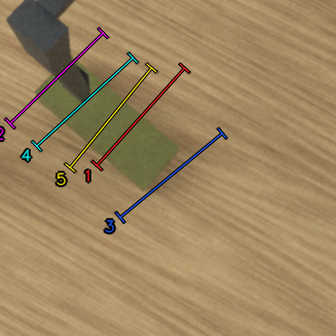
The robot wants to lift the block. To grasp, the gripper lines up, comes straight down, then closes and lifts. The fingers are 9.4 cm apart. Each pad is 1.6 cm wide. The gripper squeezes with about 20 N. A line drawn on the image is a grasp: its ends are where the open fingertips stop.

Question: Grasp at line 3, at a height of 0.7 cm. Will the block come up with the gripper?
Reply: No
